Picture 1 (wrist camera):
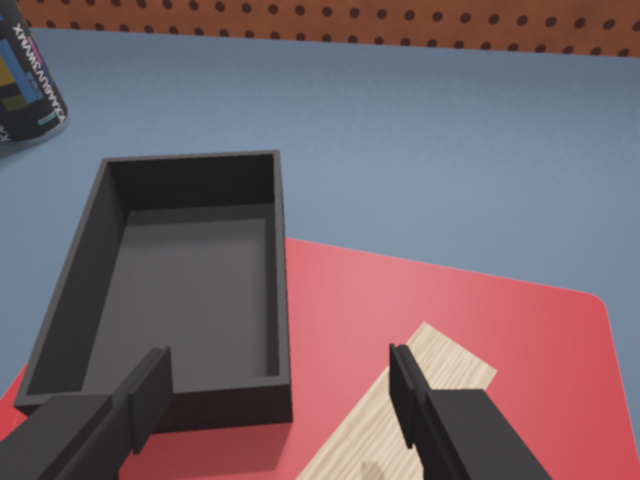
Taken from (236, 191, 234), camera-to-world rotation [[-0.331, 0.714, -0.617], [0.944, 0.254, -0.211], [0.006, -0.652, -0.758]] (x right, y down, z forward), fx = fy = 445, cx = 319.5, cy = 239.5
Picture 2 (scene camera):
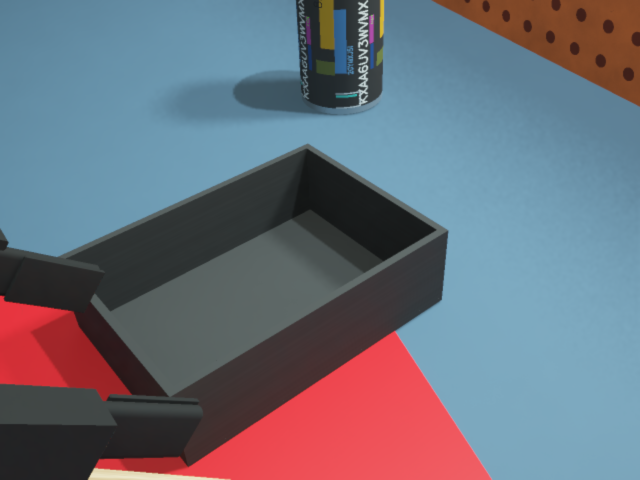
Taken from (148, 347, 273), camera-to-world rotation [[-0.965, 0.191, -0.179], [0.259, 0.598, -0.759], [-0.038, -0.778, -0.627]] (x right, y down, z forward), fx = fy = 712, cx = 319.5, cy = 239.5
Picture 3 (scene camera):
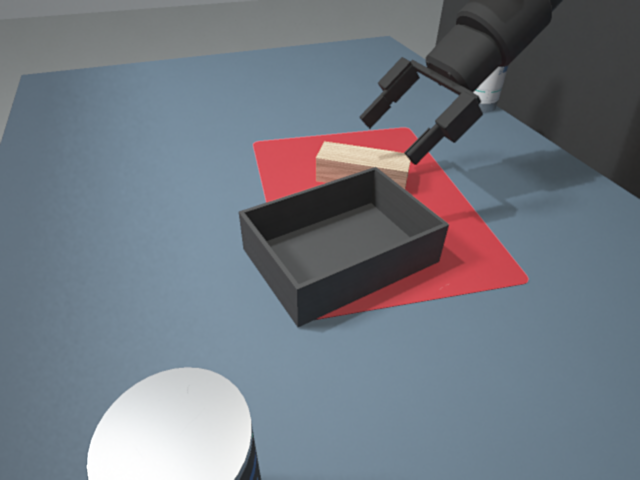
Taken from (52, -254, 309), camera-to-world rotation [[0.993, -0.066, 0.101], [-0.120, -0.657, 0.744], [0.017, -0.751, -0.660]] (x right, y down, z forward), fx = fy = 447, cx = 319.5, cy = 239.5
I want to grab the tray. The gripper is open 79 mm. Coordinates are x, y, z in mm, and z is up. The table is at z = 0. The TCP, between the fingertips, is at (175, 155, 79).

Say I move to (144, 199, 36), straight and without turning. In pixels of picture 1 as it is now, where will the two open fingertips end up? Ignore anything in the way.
(314, 381) and (484, 378)

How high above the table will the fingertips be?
36 mm

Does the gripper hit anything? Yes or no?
Yes
